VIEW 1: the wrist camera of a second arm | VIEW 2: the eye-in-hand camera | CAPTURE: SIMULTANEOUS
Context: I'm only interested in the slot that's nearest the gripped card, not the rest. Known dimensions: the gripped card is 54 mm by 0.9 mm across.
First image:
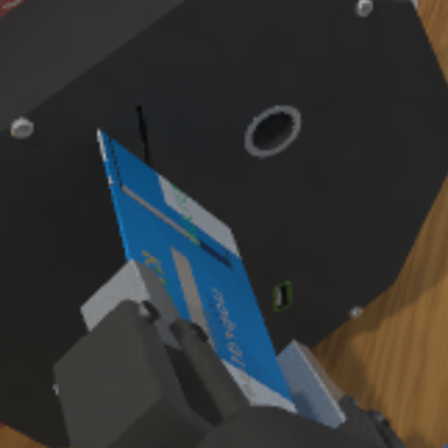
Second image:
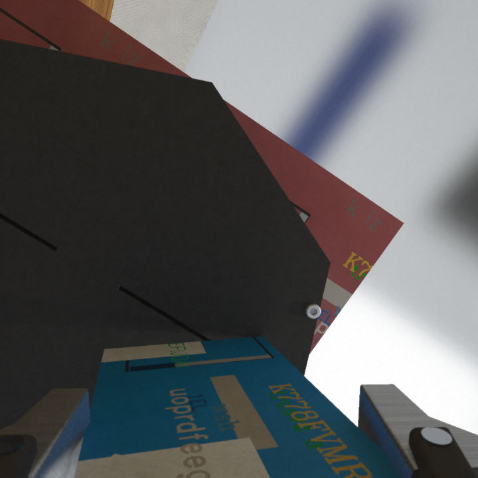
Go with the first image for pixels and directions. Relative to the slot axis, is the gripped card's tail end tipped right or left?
left
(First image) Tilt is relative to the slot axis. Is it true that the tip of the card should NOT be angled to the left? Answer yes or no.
no
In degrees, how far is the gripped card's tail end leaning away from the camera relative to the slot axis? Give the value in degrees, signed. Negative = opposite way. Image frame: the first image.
-9
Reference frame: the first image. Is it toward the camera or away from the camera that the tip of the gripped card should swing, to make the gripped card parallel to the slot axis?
toward
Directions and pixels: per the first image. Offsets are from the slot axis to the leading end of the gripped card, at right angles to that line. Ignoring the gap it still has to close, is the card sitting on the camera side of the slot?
Yes
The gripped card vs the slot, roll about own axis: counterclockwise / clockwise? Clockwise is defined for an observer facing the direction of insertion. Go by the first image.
counterclockwise
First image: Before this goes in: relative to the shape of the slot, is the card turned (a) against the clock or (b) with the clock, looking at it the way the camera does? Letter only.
a
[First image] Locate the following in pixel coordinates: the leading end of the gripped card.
(167, 182)
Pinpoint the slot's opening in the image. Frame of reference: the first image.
(152, 179)
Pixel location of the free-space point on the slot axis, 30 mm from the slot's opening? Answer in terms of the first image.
(197, 250)
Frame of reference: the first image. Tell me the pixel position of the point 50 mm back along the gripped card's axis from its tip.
(207, 311)
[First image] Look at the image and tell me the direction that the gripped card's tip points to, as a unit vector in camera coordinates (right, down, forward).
[-0.34, -0.55, 0.76]
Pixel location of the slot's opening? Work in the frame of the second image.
(185, 327)
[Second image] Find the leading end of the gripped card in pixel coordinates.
(186, 343)
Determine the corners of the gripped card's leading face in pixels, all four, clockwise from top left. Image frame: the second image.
(108, 348), (258, 336), (258, 338), (108, 351)
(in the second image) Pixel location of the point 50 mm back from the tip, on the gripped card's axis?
(211, 406)
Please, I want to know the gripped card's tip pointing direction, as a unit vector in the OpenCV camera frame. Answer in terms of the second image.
[-0.23, -0.05, 0.97]
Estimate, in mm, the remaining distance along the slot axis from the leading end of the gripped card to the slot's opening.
5.7 mm
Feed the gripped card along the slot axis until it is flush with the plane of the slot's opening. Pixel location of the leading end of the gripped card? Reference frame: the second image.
(188, 336)
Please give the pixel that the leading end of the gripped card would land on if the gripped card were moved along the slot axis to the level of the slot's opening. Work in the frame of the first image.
(159, 169)
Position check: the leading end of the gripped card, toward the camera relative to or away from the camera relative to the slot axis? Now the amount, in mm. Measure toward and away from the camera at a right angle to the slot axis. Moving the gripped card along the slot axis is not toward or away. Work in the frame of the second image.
away, 3.1 mm
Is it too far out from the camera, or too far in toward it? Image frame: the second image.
Too far out from the camera, 3.1 mm.
